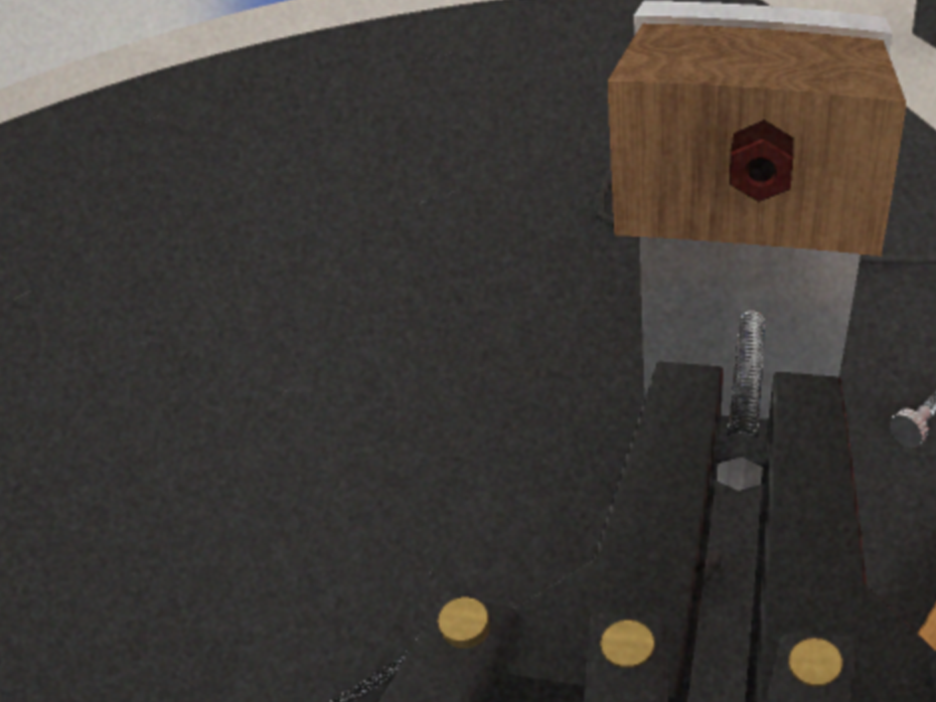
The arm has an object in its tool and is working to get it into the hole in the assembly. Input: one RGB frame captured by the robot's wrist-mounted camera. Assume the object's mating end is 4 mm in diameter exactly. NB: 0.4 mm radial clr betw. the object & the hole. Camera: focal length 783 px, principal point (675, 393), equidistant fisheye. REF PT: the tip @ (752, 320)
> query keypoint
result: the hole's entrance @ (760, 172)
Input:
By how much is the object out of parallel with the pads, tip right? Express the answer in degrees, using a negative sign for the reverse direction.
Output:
0
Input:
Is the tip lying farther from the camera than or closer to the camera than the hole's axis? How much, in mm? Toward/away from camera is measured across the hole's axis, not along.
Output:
9.1 mm farther
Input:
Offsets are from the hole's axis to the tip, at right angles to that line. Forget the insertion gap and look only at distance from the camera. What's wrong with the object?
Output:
Too far from the camera.
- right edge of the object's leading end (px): (765, 321)
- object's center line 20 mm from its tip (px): (744, 413)
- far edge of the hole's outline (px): (759, 183)
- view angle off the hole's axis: 26 deg
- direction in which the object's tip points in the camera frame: [0.12, -0.68, 0.72]
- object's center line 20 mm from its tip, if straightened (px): (744, 412)
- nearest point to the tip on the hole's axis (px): (753, 270)
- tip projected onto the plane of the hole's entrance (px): (760, 216)
